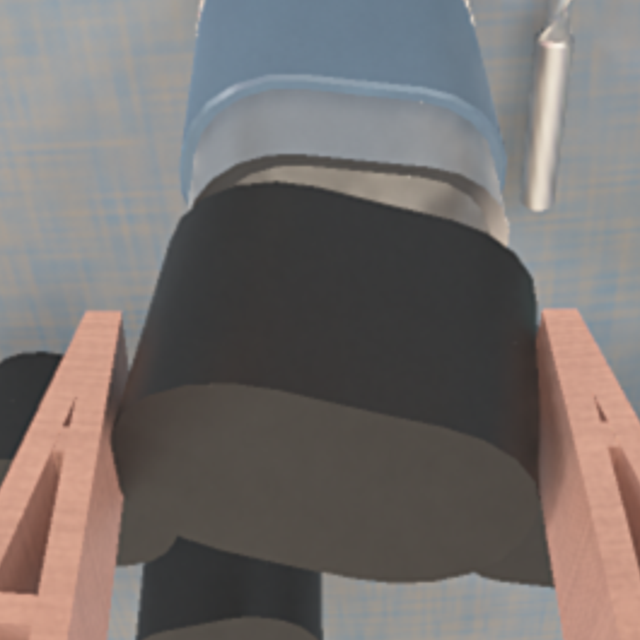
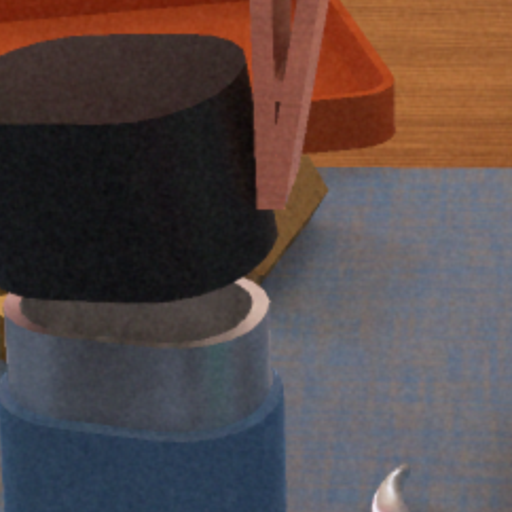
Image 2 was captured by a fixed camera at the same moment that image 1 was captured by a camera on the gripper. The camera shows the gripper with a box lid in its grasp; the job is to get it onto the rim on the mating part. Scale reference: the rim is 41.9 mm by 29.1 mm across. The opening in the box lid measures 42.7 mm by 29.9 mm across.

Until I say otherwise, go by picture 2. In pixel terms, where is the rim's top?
x=135, y=302

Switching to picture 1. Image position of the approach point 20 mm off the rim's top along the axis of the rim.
x=353, y=361

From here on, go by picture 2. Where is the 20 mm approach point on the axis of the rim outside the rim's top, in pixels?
x=130, y=185

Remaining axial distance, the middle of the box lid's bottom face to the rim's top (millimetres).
8.7 mm

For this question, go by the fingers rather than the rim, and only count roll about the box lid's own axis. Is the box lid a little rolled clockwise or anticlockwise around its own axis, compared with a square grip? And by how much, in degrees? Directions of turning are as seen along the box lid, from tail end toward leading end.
12° clockwise

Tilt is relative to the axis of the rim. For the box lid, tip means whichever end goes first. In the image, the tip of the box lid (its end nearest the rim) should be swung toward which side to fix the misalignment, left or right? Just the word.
left

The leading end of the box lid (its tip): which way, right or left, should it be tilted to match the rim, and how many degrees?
Left, 8°

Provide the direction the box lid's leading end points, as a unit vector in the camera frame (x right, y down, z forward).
[0.18, 0.91, 0.37]

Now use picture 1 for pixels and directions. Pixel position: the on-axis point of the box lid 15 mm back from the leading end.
x=336, y=388

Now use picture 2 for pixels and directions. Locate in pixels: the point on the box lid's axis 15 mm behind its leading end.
x=115, y=165

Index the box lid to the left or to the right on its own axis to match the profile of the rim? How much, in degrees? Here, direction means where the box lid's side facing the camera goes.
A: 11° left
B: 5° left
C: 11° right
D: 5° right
D

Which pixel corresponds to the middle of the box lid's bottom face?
x=133, y=252

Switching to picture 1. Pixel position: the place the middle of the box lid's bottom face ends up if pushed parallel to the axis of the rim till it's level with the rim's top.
x=347, y=248

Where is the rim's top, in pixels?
x=347, y=248

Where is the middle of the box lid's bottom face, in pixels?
x=349, y=294

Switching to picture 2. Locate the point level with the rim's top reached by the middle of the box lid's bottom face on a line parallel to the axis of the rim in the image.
x=135, y=302

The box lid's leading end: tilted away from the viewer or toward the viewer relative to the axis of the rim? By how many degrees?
2° away

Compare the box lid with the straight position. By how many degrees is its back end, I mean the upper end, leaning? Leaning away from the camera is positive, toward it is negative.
-2°

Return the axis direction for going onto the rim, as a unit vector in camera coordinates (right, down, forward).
[0.04, 0.94, 0.35]

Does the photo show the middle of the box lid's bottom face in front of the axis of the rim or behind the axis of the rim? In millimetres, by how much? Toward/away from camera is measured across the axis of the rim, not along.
0.1 mm behind
